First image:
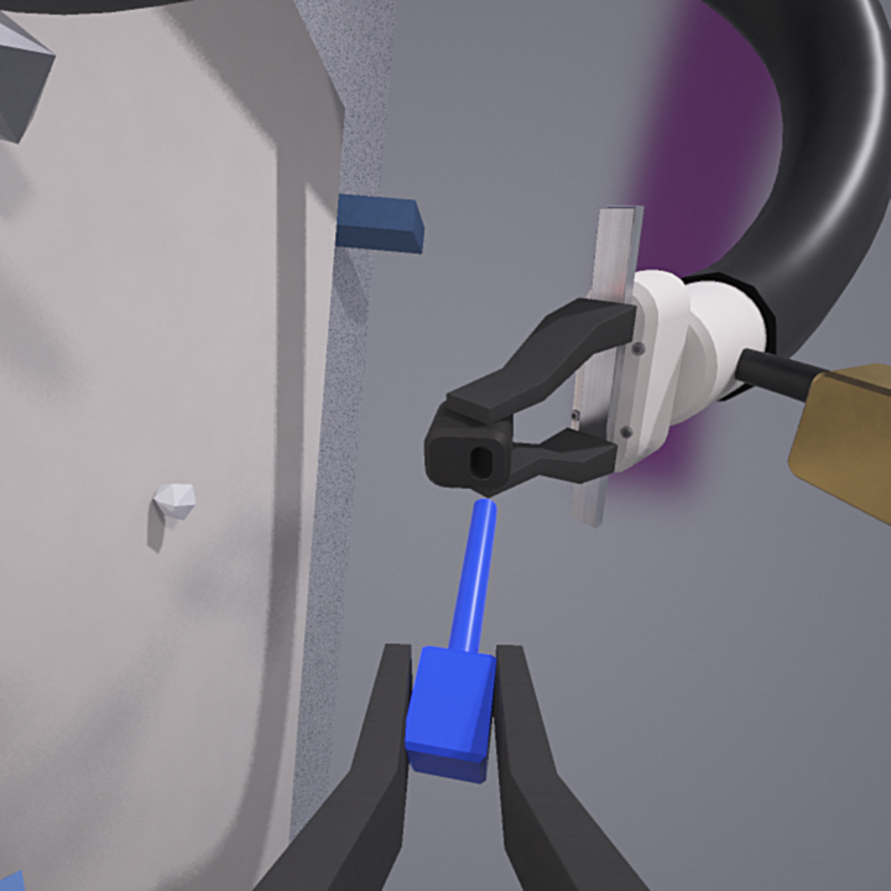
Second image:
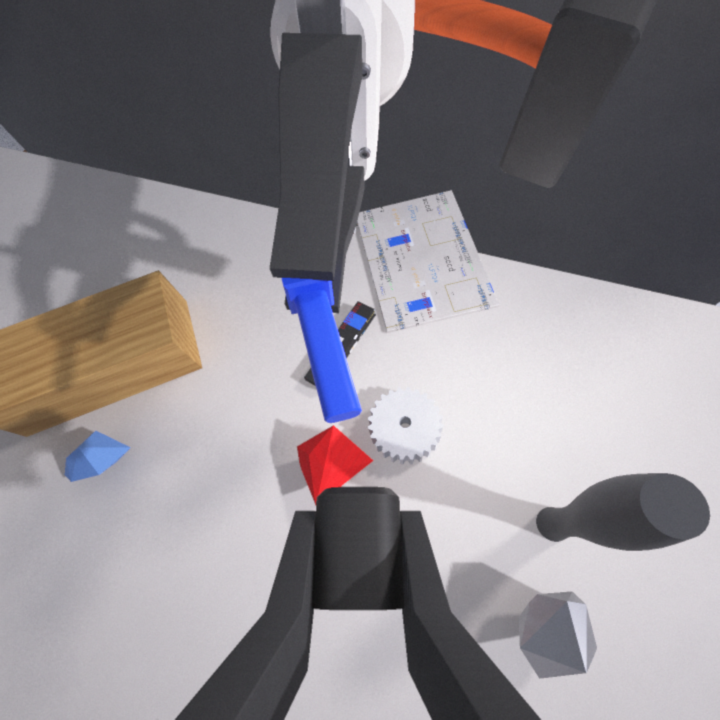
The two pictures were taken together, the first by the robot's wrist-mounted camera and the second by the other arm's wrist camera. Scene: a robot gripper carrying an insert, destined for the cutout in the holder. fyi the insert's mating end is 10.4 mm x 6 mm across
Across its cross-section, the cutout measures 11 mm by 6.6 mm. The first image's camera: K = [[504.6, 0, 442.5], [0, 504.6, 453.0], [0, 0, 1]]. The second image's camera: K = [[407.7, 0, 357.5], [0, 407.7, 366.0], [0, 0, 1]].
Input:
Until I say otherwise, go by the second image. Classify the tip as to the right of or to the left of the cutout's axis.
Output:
Left
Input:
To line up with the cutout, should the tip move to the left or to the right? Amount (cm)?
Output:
Right, 0.38 cm
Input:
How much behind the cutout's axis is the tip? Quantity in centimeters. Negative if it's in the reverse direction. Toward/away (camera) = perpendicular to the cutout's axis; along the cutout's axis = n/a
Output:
-0.27
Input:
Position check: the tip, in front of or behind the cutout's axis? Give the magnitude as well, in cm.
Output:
In front, 0.27 cm
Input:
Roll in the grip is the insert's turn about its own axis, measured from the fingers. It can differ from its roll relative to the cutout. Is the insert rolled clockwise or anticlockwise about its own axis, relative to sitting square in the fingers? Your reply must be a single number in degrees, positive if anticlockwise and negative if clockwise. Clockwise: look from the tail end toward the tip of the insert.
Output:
3
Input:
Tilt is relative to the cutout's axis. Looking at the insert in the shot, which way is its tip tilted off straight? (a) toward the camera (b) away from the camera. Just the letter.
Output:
a
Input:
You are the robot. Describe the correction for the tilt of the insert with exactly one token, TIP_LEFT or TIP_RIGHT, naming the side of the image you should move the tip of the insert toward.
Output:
TIP_LEFT
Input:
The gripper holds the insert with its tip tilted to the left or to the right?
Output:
The tip is tilted to the right.
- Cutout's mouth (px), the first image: (481,463)
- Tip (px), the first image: (485,510)
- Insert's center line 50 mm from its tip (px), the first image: (454,706)
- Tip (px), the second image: (343,416)
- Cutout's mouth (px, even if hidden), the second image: (357,491)
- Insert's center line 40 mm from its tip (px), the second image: (311,301)
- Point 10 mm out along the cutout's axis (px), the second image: (357,452)
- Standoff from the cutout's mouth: 1.89 cm
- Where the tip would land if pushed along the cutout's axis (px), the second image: (342,489)
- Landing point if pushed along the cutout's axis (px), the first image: (490,475)
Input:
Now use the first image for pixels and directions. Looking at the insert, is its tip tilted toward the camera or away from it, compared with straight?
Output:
toward
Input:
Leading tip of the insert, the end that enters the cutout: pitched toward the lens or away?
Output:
Toward the lens
